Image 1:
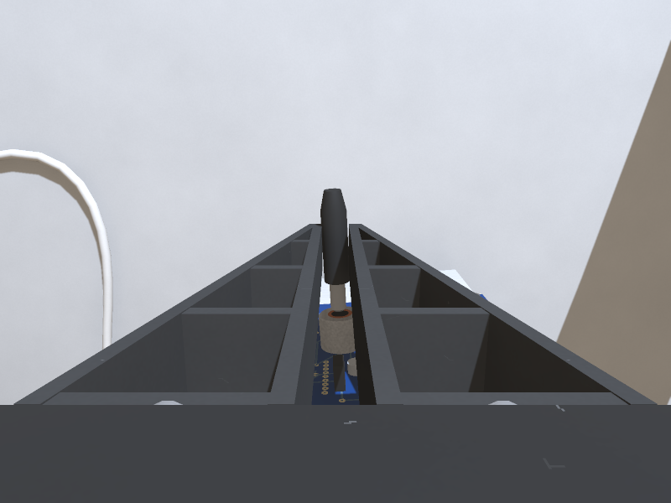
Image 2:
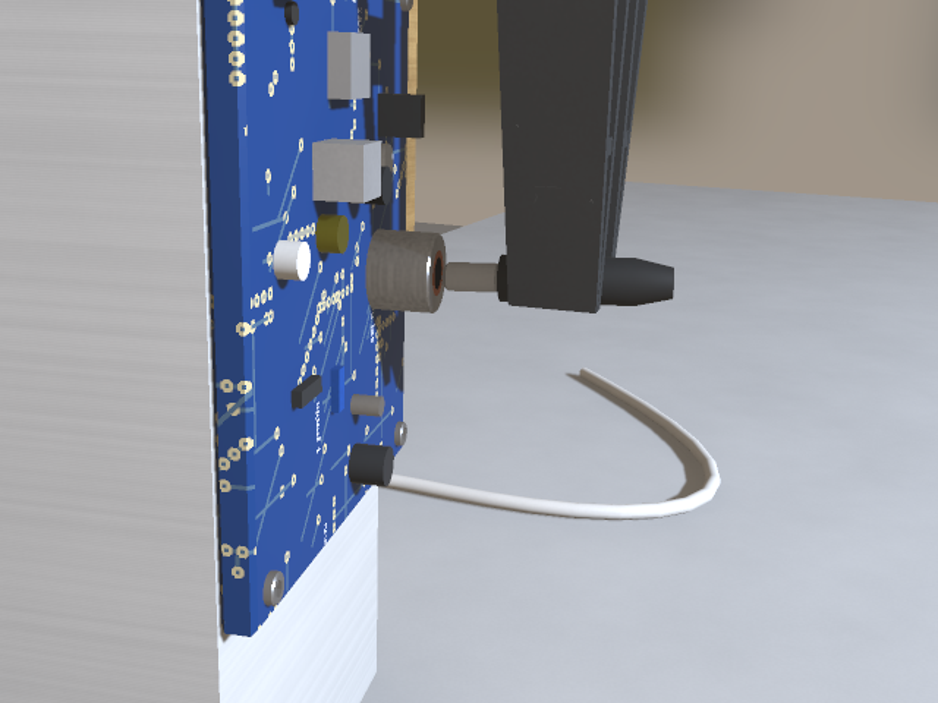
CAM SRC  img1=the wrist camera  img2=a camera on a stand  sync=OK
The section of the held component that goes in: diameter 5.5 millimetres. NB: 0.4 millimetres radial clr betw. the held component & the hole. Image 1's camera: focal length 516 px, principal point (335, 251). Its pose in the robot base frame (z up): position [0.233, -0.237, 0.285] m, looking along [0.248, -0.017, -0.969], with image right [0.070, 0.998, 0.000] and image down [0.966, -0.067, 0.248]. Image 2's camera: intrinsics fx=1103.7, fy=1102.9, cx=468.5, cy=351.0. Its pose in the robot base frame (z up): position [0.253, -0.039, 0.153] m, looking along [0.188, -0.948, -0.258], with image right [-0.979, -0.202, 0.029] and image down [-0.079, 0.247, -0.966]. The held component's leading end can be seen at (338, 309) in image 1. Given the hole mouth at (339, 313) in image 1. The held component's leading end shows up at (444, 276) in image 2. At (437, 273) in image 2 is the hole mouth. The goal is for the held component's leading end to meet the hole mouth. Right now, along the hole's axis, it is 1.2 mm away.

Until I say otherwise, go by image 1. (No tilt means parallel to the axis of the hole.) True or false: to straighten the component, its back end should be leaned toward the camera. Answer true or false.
false
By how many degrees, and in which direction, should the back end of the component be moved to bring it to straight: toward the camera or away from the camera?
2°, away from the camera
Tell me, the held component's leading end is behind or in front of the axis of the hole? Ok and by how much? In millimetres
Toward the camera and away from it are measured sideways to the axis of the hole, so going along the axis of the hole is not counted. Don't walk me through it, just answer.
Behind, 0.6 mm
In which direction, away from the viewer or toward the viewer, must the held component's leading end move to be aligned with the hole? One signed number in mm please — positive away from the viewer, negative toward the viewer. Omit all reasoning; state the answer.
-0.6
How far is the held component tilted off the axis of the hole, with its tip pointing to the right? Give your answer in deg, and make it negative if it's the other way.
-1
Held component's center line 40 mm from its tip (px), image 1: (332, 198)
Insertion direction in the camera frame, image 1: [0.07, 0.97, 0.25]
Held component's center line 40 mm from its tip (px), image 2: (657, 282)
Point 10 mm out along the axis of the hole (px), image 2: (489, 276)
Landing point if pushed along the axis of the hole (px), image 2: (438, 275)
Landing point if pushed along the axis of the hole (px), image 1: (338, 312)
